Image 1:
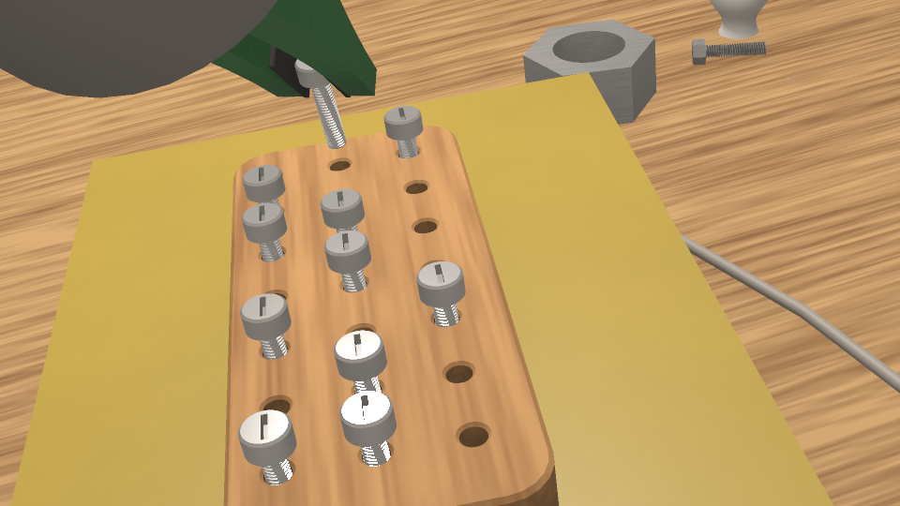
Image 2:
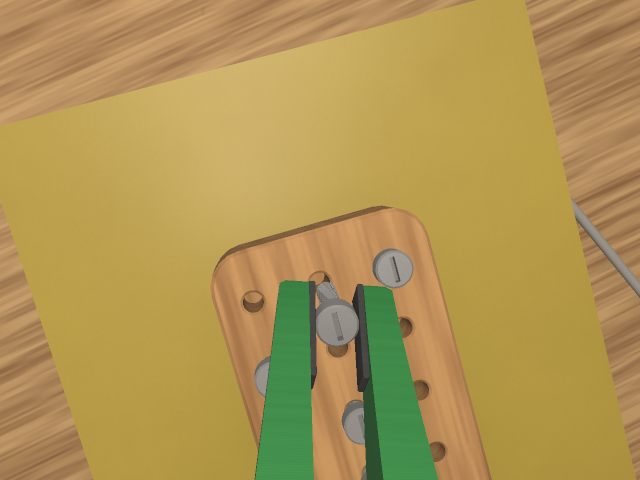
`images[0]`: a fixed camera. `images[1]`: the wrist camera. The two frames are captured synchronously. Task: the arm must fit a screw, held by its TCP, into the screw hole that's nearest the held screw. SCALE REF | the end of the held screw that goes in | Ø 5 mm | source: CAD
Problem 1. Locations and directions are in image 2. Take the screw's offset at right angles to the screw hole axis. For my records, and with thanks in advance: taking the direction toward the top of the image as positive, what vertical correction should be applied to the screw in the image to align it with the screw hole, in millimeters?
+0.9 mm
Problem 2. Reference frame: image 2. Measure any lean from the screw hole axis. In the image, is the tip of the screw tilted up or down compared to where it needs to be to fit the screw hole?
up
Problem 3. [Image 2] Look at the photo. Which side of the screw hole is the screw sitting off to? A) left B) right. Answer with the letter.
B
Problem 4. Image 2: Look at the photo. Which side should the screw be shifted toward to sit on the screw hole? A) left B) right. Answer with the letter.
A
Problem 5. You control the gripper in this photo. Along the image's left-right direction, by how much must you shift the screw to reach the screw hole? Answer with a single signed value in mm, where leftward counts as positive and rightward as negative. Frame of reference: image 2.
+0.8 mm
